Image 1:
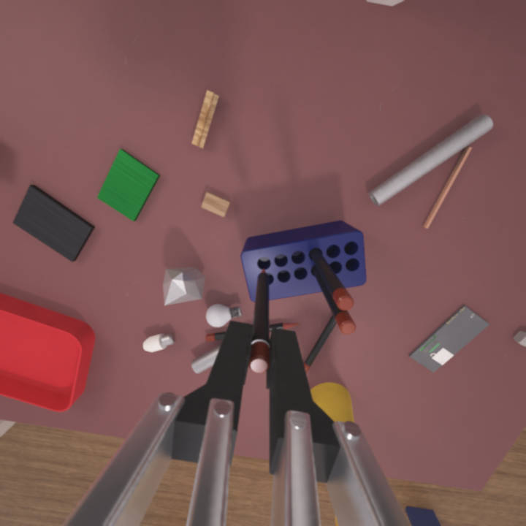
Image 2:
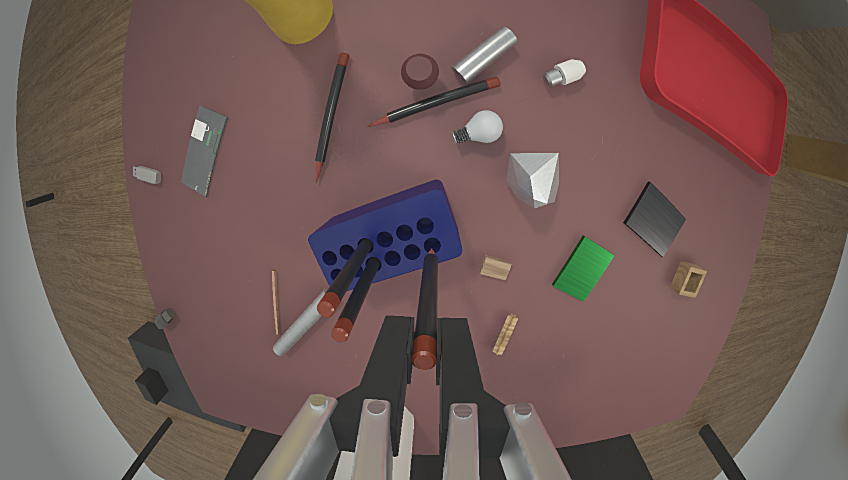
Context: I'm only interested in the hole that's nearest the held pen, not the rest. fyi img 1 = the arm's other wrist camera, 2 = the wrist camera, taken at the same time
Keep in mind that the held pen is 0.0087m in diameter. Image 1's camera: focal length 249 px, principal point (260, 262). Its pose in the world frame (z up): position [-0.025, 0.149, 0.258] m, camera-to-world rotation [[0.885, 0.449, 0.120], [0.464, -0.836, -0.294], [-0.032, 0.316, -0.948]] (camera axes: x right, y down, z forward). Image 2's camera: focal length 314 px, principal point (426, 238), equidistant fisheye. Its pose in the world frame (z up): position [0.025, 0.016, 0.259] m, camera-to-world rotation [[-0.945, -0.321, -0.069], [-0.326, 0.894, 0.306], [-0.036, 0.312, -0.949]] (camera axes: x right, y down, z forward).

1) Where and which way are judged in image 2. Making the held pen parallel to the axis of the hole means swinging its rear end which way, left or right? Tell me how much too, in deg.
0.2 degrees right
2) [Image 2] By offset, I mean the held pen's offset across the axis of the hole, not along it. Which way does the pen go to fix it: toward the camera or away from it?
Away from the camera, 1 mm.
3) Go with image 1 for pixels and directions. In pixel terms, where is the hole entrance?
(264, 263)
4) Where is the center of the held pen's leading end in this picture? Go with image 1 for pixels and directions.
(263, 268)
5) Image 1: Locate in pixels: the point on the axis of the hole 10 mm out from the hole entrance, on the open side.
(263, 267)
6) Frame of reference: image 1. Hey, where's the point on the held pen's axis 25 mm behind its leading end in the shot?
(263, 280)
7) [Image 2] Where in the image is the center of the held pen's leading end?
(431, 249)
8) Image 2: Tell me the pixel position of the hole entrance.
(432, 245)
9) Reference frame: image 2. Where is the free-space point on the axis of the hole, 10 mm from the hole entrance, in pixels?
(432, 250)
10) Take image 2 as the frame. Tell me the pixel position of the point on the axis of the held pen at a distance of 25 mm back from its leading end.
(430, 263)
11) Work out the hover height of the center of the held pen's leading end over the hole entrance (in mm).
10
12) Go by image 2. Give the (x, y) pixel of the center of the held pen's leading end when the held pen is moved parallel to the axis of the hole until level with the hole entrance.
(432, 244)
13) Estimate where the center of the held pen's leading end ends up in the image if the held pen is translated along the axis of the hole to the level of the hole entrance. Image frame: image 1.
(263, 264)
